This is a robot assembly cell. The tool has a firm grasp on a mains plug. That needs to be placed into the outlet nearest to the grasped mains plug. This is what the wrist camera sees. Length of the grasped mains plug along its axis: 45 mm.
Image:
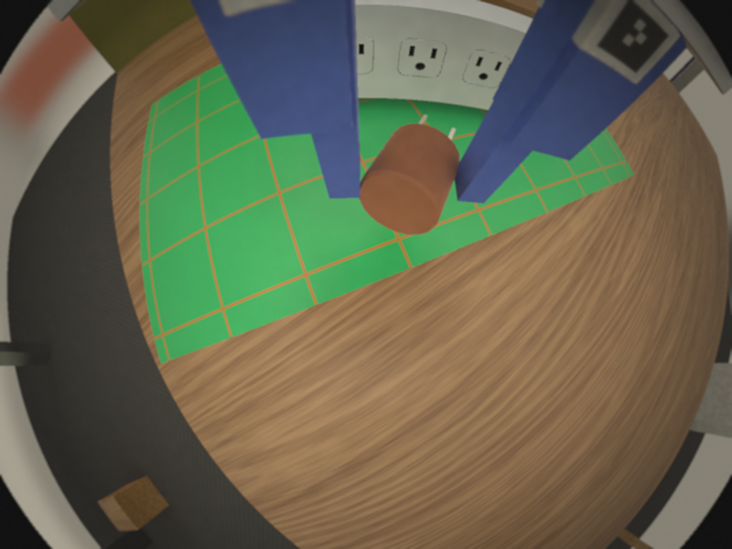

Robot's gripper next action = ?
Tilt the mains plug's rear end 20° right and 19° farther from the camera, pivoting on its tip. Turn it 5° counterclockwise, as seen from its rear end. Move the mains plug 2 mm right and 2 mm farther from the camera. Then slide it straight in.
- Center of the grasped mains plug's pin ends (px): (434, 134)
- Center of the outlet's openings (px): (421, 58)
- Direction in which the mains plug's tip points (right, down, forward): [0.43, -0.84, 0.33]
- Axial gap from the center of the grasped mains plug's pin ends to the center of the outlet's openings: 65 mm
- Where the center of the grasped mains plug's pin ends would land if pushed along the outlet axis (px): (417, 56)
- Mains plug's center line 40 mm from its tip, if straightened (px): (445, 218)
